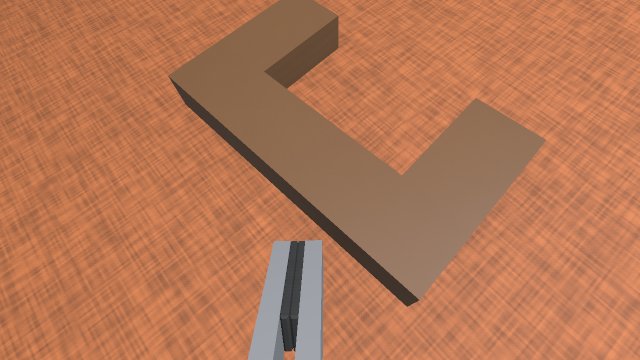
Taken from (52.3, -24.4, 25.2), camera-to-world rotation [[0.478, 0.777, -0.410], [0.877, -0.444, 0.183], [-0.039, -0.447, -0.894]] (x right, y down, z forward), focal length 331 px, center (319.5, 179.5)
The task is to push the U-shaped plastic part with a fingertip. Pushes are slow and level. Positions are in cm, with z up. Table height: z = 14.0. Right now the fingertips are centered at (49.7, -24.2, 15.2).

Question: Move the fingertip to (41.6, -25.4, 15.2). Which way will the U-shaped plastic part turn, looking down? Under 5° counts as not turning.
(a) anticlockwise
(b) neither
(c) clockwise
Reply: b

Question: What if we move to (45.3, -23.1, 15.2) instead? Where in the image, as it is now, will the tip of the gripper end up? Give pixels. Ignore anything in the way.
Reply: (272, 136)

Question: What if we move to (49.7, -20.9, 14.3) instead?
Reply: (385, 216)

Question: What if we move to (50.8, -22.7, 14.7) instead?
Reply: (358, 268)

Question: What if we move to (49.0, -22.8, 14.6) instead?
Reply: (327, 222)

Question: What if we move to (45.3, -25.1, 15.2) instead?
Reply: (219, 159)
